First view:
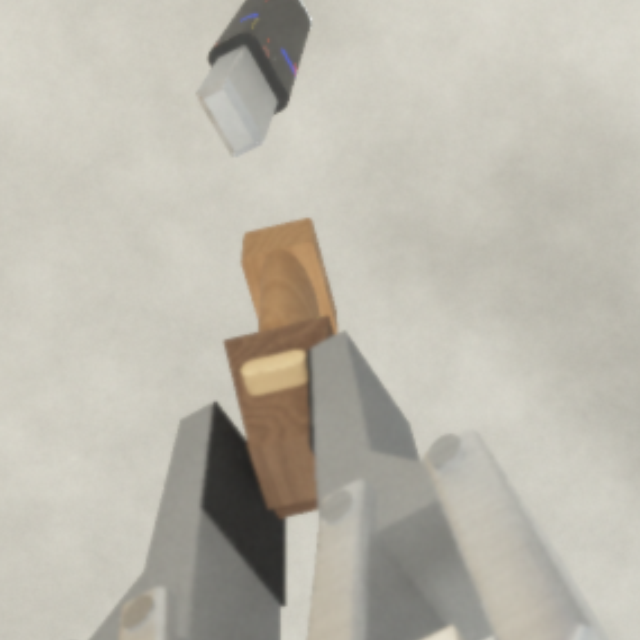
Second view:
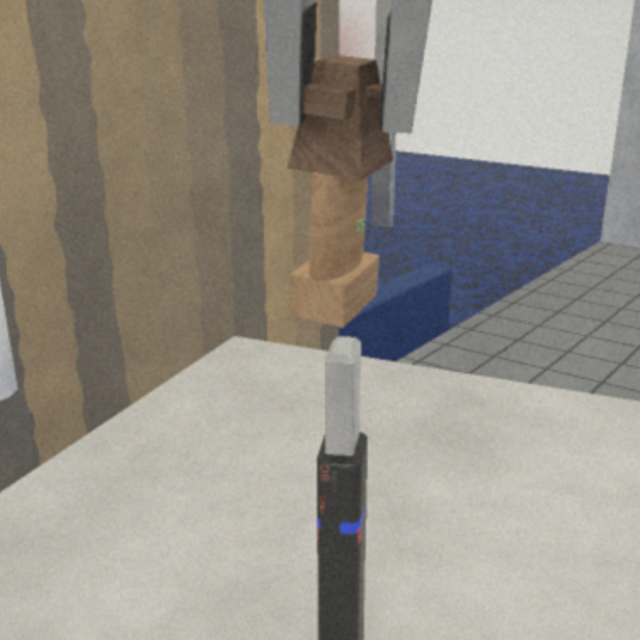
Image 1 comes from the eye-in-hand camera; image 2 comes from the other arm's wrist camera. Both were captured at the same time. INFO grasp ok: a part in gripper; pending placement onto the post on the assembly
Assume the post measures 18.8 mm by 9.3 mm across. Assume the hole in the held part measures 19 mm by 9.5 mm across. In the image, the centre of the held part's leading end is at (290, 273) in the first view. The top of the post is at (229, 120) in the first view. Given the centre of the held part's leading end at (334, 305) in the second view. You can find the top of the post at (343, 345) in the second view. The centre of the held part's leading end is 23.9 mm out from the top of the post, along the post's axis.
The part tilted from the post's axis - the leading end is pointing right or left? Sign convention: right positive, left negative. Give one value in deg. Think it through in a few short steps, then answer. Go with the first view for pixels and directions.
Leading end at (290, 273)
50 mm back along its center line: (291, 424)
If it were straight, that would be at (265, 415)
The difference has a component of 27.3 px right
At about 5.93 px/mm, that's 27.3 / 5.93 = 4.6 mm
Its rear end leans asin(4.6 / 50) = 5° that way, so its leading end points left
Answer: -5
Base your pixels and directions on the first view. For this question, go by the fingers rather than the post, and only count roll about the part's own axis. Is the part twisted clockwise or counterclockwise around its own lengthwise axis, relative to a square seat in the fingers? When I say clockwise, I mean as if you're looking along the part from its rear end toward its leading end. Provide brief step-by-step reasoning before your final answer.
Across its leading end, its midline runs from (256, 281) to (324, 265)
Square in the fingers, that would run from (261, 290) to (320, 256)
So it's rolled about 17° clockwise
Answer: clockwise
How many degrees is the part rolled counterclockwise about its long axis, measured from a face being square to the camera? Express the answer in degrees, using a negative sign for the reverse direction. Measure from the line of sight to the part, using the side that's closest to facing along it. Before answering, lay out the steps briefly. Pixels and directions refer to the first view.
Across its leading end, its midline runs from (256, 281) to (324, 265)
Square to the camera, that would run from (255, 274) to (325, 272)
So it's rolled about 14° counterclockwise
Answer: 14
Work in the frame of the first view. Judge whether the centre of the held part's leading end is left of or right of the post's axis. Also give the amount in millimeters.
right, 23.5 mm
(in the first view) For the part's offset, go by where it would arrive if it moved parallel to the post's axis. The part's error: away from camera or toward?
Away from the camera.
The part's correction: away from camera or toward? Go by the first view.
Toward the camera.
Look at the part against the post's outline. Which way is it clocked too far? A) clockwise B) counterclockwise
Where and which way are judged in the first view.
A
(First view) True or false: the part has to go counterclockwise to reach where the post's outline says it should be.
True.
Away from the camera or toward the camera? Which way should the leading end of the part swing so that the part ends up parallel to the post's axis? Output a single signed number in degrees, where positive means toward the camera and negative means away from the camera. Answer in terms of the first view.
-1
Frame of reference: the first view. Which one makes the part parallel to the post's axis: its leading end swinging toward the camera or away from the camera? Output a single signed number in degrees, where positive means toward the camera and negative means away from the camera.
-1
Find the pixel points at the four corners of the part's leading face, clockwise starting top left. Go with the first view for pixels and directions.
(242, 232), (311, 216), (337, 313), (270, 328)
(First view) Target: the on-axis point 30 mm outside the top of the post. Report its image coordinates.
(207, 166)
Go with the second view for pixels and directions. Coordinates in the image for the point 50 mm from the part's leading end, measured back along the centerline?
(344, 110)
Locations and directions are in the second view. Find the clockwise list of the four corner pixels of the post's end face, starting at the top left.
(336, 335), (357, 336), (350, 355), (328, 354)
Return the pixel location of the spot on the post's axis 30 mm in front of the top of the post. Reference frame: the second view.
(344, 251)
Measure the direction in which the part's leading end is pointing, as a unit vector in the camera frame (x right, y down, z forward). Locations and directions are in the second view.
[-0.05, 0.86, 0.51]
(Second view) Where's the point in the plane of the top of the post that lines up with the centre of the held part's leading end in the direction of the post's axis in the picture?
(334, 386)
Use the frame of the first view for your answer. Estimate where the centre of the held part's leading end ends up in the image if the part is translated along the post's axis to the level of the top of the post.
(298, 227)
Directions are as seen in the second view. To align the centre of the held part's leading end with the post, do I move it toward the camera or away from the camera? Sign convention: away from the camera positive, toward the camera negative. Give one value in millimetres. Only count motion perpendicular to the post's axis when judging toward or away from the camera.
31.7
